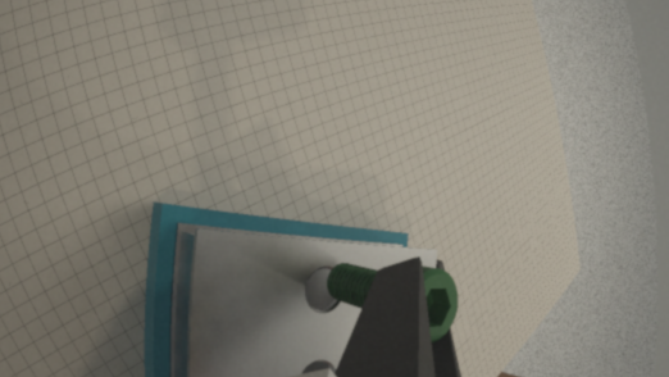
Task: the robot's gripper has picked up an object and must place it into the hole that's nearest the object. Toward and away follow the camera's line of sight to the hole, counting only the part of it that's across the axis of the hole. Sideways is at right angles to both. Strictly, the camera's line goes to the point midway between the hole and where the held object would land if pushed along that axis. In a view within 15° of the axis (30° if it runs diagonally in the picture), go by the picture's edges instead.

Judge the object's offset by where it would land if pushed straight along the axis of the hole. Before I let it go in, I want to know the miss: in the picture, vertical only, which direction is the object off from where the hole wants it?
Up
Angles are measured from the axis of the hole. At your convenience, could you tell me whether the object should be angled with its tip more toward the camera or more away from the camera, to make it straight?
Toward
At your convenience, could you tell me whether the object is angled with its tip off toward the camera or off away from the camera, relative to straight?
Away
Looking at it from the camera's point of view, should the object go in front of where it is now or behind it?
front
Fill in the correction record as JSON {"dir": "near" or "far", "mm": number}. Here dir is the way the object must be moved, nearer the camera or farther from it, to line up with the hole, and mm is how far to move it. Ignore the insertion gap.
{"dir": "near", "mm": 5.1}
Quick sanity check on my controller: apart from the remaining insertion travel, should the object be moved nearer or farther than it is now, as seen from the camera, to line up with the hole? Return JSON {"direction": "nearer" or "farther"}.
{"direction": "nearer"}
